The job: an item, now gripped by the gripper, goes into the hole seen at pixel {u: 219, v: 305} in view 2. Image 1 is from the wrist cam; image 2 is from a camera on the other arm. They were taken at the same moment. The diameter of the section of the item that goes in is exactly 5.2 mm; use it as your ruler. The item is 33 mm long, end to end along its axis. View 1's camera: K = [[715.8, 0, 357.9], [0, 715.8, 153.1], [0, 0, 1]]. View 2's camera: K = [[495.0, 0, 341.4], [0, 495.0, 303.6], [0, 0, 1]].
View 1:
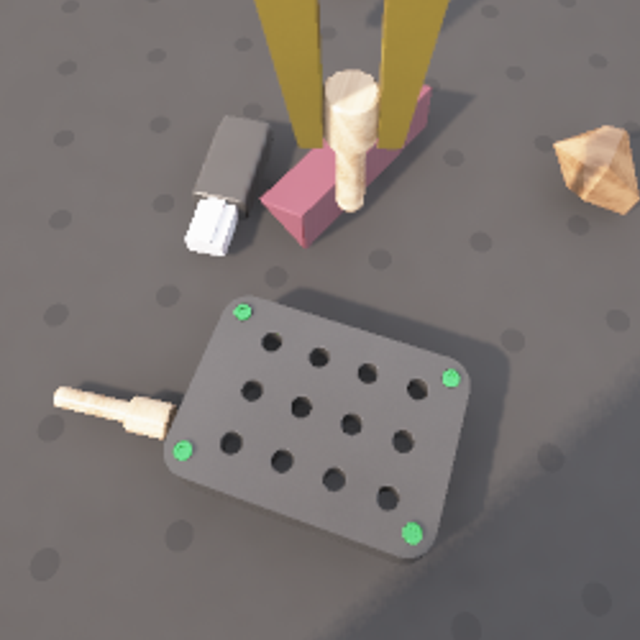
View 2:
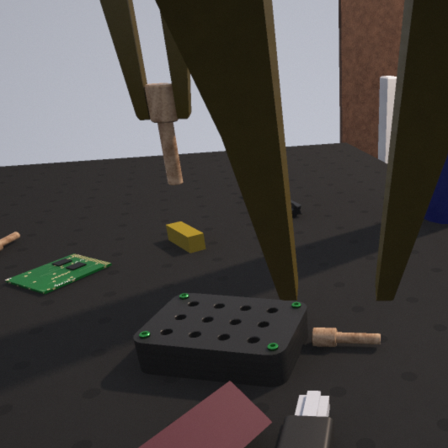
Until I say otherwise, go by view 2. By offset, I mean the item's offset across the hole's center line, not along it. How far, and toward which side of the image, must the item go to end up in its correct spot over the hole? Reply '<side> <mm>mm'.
right 9.8mm
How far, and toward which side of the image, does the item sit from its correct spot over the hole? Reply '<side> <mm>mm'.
left 9.8mm
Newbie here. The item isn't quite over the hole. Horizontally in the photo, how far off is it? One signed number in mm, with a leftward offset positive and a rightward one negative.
+9.8 mm
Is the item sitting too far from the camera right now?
No
